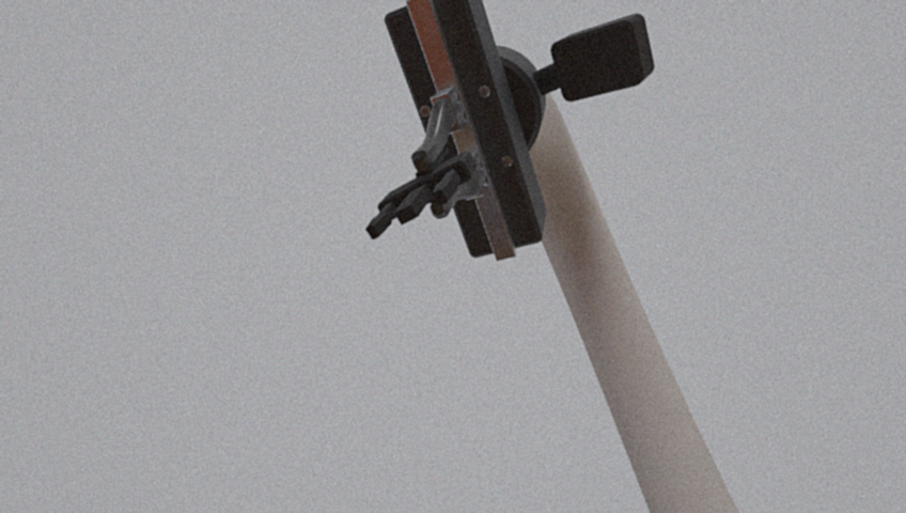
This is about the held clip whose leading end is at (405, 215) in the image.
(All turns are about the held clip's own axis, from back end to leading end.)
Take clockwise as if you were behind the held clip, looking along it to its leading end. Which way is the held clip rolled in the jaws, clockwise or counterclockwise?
clockwise
